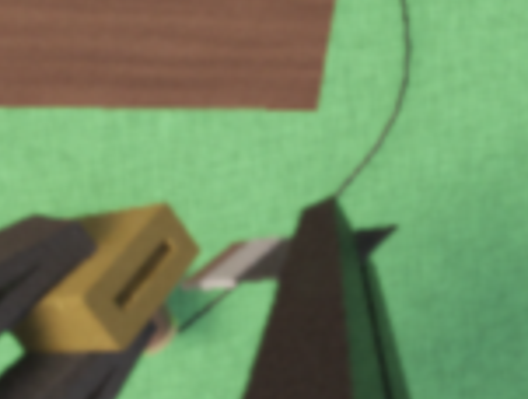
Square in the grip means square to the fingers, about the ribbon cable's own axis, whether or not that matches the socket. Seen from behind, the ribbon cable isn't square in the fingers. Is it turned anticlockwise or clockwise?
clockwise

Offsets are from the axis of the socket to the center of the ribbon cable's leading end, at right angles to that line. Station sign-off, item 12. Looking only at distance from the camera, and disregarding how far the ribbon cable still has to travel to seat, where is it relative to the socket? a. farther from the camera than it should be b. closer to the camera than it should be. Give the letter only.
a

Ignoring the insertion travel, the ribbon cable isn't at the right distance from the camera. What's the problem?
It's too far from the camera.

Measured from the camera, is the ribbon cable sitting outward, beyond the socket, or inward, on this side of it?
Outward

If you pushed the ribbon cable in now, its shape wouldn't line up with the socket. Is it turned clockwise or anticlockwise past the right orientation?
It's turned clockwise past it.

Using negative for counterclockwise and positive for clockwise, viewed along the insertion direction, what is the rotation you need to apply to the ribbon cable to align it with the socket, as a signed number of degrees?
-12°

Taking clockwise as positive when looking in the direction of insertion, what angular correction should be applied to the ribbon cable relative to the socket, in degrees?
-12°
